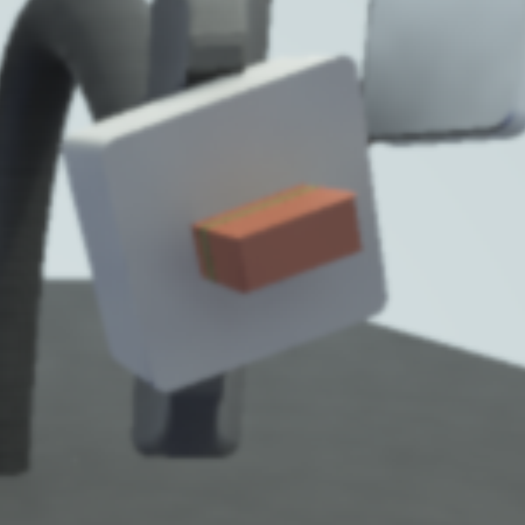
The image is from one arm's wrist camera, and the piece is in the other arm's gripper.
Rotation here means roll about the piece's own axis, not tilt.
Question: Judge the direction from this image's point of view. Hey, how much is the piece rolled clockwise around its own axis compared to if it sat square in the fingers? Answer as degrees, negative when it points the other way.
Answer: -19
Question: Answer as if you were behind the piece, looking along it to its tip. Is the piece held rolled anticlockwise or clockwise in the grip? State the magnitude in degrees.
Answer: 19 degrees clockwise
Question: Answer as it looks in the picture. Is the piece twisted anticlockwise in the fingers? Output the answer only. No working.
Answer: Yes
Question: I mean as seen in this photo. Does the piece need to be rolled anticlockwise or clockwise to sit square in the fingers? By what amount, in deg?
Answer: 19 degrees clockwise
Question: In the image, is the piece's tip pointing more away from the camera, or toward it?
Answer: Toward
